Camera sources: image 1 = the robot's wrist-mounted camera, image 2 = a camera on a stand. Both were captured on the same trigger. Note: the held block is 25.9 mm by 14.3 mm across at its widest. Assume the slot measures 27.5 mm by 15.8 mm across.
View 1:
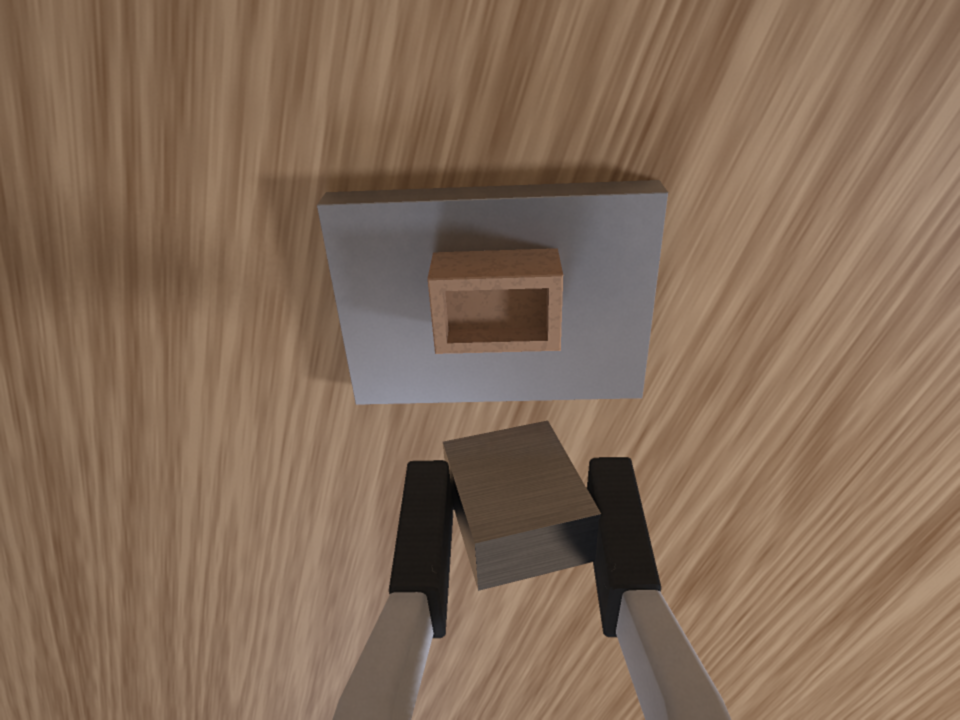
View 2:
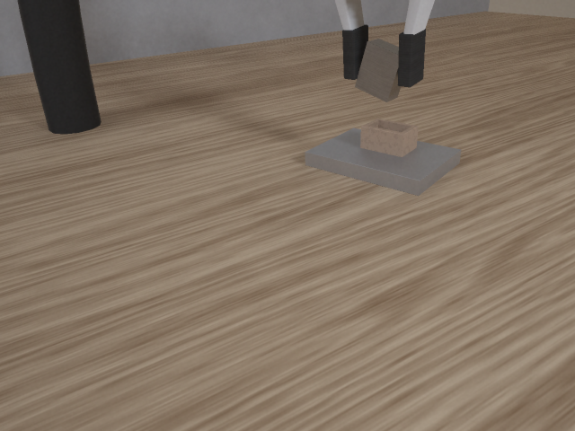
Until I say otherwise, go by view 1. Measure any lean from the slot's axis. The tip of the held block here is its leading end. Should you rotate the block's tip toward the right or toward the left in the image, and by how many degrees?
Toward the right, 15.7°
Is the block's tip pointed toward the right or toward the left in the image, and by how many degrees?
Toward the left, 15.7°
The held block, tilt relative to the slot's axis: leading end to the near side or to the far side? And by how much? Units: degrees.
Far side, 0.7°
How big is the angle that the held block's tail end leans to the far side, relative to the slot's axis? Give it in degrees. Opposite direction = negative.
-0.7
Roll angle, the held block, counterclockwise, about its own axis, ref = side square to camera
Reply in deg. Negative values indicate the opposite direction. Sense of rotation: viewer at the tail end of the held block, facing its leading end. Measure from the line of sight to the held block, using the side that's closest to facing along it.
-15.4
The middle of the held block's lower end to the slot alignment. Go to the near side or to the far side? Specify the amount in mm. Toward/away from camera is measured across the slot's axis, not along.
Near side, 22 mm
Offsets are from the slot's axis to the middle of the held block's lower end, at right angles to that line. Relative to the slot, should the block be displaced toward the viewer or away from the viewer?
Toward the viewer
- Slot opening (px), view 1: (496, 316)
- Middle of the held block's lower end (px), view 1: (497, 453)
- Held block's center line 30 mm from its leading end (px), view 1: (537, 548)
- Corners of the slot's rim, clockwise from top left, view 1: (442, 291), (549, 288), (548, 340), (446, 343)
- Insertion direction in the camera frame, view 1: [0.02, -0.55, 0.84]
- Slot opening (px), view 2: (389, 126)
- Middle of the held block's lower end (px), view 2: (375, 92)
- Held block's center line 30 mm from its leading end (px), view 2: (389, 48)
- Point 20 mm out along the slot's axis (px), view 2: (391, 99)
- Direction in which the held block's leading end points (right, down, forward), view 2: [-0.17, 0.77, 0.61]
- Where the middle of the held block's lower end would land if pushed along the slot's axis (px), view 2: (373, 133)
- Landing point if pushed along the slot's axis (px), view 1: (496, 383)
